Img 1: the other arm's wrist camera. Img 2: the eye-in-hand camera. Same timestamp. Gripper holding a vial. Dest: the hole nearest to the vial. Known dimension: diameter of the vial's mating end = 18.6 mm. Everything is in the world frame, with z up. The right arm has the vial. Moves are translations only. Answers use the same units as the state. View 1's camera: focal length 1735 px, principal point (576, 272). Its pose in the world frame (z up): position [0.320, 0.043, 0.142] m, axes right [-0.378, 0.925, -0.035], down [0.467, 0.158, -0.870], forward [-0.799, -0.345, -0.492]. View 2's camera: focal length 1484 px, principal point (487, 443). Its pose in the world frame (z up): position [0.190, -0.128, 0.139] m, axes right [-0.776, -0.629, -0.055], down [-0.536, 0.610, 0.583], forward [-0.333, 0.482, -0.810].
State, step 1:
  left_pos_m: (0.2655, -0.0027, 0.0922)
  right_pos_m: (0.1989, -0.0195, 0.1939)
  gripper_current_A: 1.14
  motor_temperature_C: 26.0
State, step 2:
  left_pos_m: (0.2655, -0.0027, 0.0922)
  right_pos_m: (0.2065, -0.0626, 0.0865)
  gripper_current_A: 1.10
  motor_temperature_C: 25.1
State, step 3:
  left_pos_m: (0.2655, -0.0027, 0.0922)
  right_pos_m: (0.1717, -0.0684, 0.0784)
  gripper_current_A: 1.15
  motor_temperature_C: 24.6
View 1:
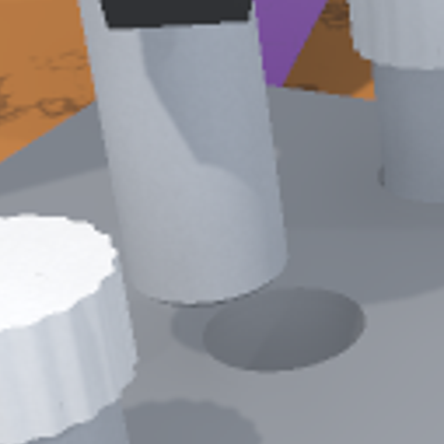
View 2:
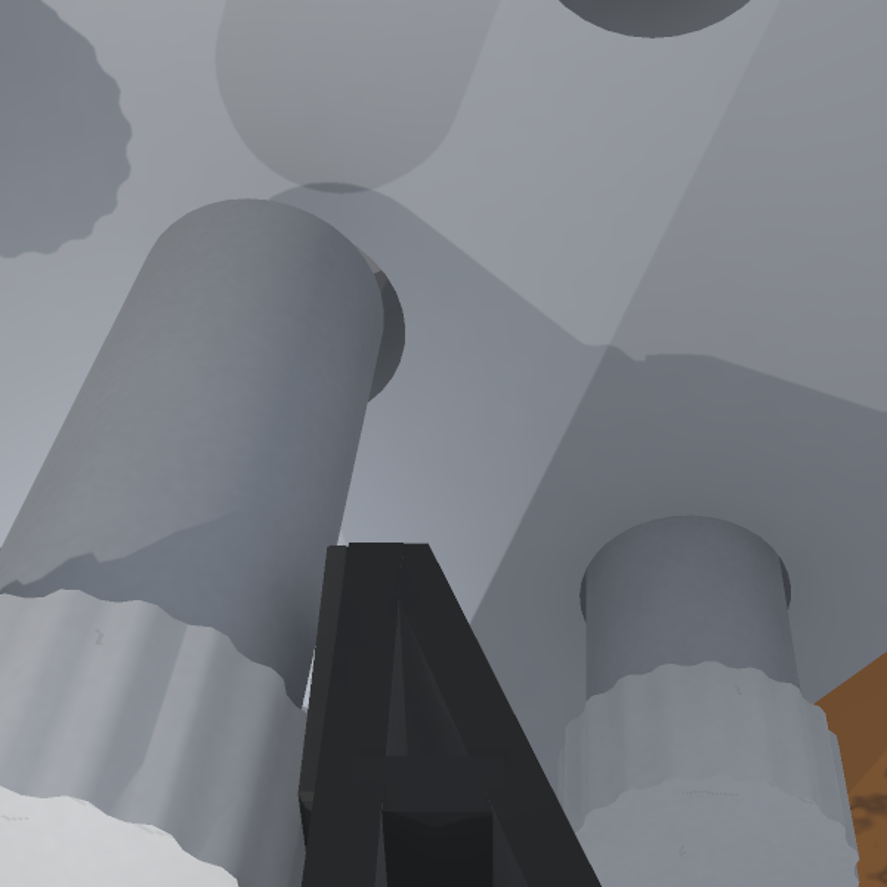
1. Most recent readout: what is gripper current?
1.15 A
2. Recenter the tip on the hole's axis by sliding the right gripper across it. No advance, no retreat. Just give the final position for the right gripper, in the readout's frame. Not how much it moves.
(0.1671, -0.0622, 0.0784)
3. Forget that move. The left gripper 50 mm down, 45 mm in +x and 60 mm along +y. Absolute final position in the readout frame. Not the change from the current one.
(0.3105, 0.0573, 0.0422)
